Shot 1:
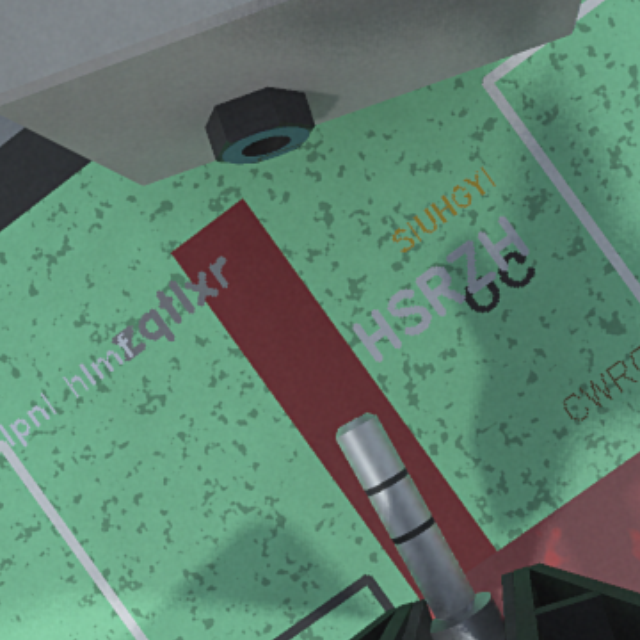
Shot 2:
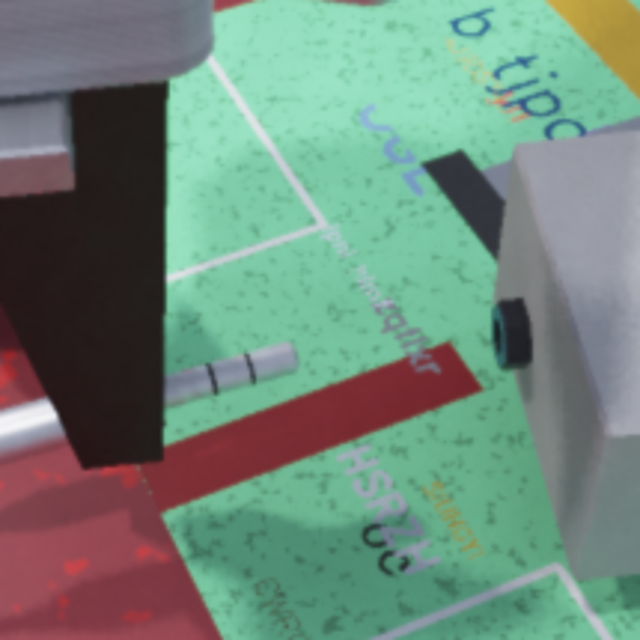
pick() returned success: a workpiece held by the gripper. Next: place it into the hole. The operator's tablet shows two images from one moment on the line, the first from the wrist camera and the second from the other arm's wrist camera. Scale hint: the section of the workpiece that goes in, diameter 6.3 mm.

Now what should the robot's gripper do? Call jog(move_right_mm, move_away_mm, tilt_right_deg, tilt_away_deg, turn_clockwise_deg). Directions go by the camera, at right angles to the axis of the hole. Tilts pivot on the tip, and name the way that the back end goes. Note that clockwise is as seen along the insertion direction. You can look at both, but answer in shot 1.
jog(0.6, -0.3, -11, 0, 0)
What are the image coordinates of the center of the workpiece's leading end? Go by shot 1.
(352, 420)
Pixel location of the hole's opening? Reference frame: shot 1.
(266, 145)
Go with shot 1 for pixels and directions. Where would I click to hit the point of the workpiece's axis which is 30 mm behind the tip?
(458, 611)
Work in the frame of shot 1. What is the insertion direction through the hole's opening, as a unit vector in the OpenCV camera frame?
[-0.31, -0.95, -0.02]
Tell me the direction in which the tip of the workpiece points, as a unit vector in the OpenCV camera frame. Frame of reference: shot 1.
[-0.48, -0.88, -0.03]
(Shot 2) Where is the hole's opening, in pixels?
(498, 336)
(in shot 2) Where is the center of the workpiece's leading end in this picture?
(296, 356)
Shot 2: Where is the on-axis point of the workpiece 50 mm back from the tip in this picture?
(42, 426)
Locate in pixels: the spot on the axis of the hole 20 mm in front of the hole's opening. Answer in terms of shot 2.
(394, 347)
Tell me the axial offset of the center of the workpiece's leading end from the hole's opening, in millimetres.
38.9 mm
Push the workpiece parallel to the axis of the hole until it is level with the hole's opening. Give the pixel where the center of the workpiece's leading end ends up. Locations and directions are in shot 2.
(497, 334)
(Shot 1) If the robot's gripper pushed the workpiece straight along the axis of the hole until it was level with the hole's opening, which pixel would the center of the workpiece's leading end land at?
(262, 147)
